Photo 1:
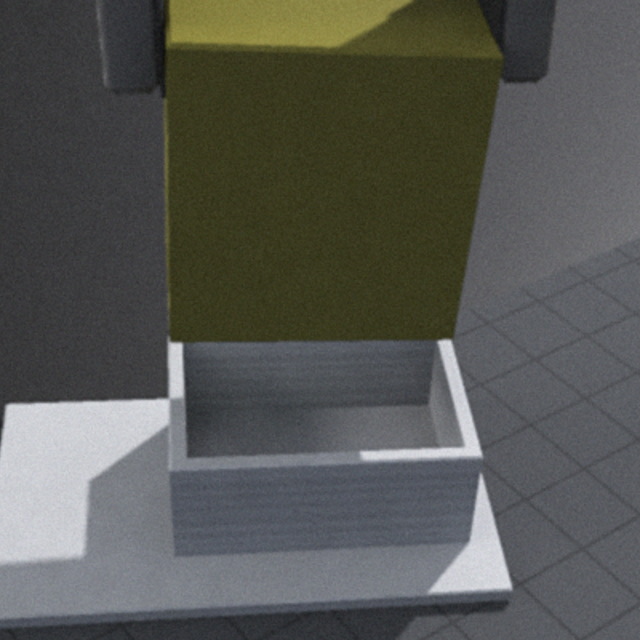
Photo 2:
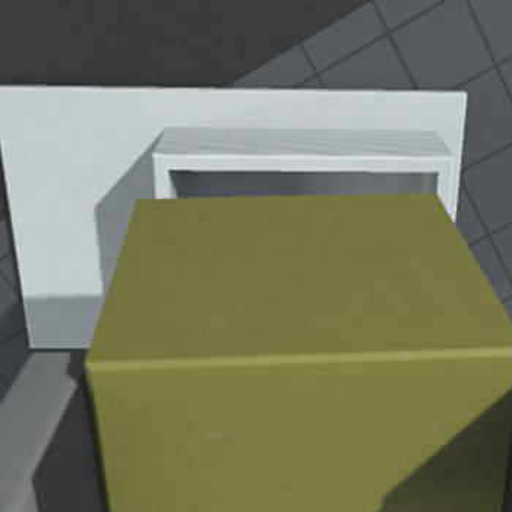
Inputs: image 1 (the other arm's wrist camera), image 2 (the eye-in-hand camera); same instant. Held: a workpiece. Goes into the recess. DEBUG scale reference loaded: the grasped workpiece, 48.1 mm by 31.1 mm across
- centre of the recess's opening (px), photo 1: (318,393)
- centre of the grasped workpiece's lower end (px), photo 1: (304,288)
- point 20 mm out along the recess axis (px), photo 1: (322,306)
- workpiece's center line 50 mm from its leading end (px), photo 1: (325,23)
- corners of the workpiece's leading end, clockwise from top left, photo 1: (169,239), (420,240), (448,340), (173,343)
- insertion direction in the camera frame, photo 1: [-0.06, 0.75, 0.66]
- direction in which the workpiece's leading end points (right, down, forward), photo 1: [-0.10, 0.73, 0.68]
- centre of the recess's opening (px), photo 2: (303,254)
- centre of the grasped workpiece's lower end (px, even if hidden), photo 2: (289,282)
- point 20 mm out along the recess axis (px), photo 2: (306,296)
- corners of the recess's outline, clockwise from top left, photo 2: (167,169), (438,172), (425,331), (178,331)
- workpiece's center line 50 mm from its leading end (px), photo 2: (308,455)
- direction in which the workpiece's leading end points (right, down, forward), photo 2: [-0.08, -0.48, 0.87]
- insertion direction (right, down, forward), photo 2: [-0.05, -0.46, 0.89]
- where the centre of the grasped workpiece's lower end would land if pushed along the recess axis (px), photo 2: (288,238)
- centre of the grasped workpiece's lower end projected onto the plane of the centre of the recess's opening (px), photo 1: (302,382)
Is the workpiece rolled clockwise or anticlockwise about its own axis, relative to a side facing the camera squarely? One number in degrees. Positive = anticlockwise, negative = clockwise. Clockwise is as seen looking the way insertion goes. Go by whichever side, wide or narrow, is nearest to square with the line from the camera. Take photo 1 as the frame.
8.3
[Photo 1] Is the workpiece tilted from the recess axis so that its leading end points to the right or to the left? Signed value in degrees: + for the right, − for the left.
-2.2
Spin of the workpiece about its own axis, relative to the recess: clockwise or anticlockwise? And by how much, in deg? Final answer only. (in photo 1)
anticlockwise, 1.0°
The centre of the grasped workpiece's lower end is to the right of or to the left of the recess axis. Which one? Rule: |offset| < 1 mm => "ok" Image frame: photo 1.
left
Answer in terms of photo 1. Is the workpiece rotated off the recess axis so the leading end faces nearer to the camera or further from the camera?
further
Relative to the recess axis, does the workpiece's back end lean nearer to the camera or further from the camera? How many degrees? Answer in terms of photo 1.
nearer, 1.6°
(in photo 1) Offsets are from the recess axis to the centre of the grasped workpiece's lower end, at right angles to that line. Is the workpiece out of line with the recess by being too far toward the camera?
No
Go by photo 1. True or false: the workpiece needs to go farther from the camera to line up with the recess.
False
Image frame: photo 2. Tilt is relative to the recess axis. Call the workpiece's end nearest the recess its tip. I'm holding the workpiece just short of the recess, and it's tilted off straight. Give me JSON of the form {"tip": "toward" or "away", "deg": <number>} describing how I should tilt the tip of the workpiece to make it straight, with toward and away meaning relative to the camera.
{"tip": "away", "deg": 1.9}
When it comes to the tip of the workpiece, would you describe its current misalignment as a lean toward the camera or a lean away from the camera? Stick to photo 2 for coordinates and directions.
Toward
